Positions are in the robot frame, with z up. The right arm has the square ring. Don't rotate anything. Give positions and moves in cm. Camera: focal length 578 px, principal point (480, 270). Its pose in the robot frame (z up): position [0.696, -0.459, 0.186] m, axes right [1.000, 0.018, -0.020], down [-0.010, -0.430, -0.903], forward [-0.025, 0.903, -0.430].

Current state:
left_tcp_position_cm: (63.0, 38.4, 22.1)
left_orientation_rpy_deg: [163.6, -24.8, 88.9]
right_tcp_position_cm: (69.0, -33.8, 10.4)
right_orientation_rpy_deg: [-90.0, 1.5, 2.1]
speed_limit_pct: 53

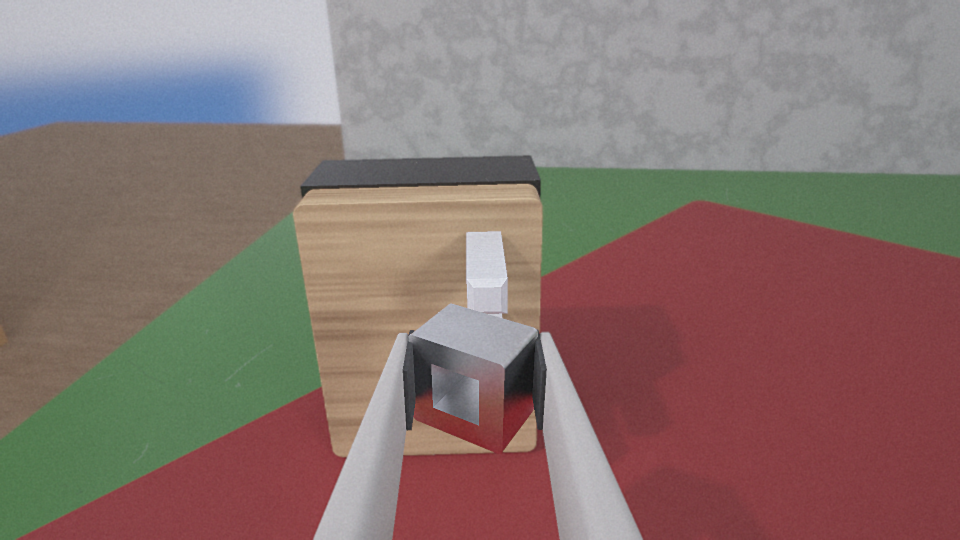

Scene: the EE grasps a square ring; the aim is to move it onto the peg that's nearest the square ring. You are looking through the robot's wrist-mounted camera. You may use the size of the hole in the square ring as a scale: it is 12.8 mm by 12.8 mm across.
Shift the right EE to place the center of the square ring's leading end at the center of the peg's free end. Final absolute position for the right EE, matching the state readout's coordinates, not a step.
(68.9, -30.7, 10.4)

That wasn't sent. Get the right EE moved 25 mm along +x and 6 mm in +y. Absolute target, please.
(71.5, -33.2, 10.4)
